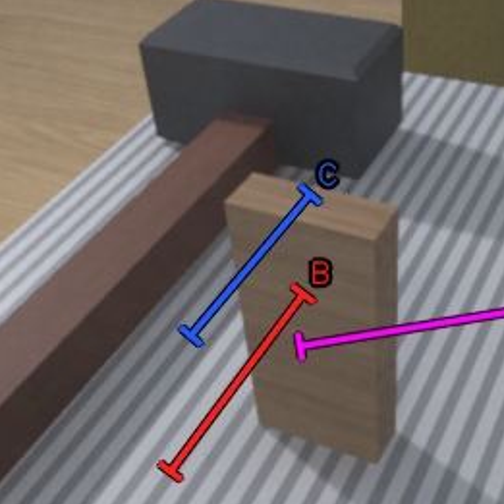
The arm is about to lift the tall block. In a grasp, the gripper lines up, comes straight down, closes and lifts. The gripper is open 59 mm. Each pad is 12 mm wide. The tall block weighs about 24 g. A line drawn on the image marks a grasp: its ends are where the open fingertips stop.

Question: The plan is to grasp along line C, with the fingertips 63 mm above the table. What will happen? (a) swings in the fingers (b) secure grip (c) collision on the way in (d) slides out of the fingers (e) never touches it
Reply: b
